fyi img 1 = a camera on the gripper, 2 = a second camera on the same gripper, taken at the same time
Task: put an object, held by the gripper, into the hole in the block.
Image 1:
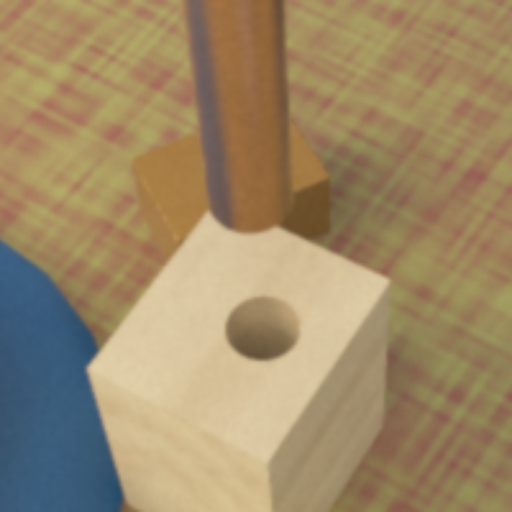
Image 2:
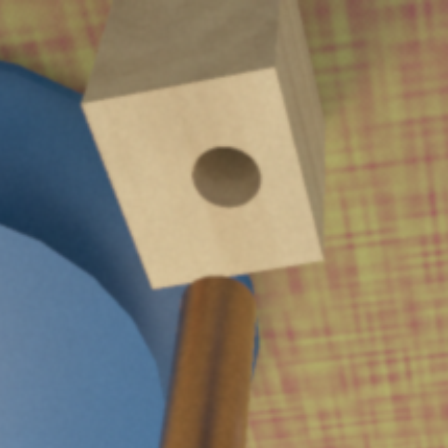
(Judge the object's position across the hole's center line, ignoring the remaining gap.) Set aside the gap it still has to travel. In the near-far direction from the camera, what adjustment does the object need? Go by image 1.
Move it farther from the camera.
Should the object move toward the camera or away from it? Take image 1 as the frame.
away
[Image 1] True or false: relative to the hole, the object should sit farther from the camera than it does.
True
